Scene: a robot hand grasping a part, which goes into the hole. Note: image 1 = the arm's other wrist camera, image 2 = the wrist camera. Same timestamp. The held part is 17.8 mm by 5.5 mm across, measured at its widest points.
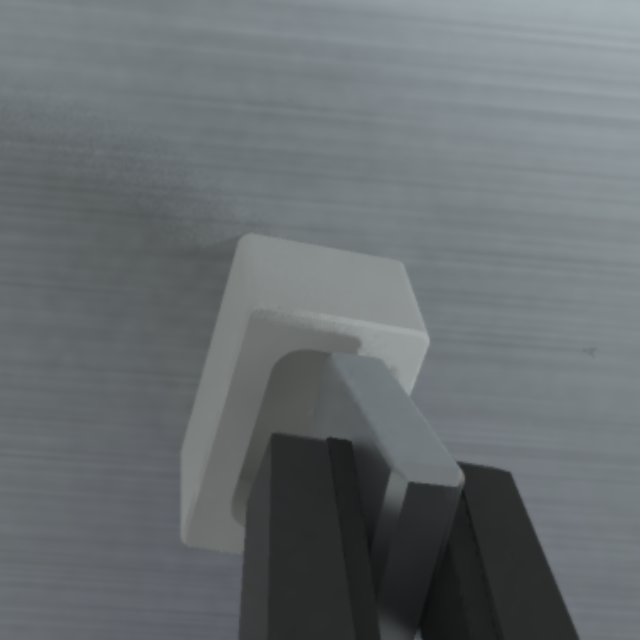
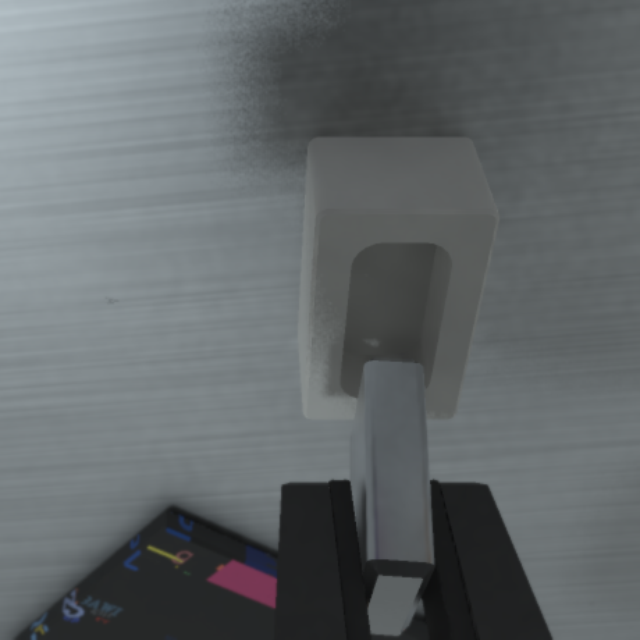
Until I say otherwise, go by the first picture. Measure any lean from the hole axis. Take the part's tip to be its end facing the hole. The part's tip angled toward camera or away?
away

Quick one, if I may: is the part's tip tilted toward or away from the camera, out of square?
Away

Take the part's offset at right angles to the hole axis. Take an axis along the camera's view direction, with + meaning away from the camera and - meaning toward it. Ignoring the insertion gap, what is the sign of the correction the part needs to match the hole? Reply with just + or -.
+

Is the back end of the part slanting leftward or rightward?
It slants rightward.

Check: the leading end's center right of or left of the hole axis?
Right

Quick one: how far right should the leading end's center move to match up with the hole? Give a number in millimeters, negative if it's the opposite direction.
-2.9
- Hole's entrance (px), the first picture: [300, 446]
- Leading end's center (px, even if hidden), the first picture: [332, 443]
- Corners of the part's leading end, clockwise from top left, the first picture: [333, 358], [372, 363], [331, 524], [293, 520]
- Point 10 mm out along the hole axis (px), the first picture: [312, 524]
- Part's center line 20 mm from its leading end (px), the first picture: [403, 580]
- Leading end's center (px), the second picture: [383, 399]
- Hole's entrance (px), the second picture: [393, 326]
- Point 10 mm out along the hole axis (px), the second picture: [406, 401]
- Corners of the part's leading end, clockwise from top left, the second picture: [374, 357], [412, 359], [392, 436], [358, 434]
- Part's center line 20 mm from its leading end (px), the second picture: [389, 603]
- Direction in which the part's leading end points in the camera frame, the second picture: [0.07, -0.78, 0.62]
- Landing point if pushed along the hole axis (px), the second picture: [378, 362]
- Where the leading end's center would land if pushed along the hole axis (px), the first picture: [325, 406]
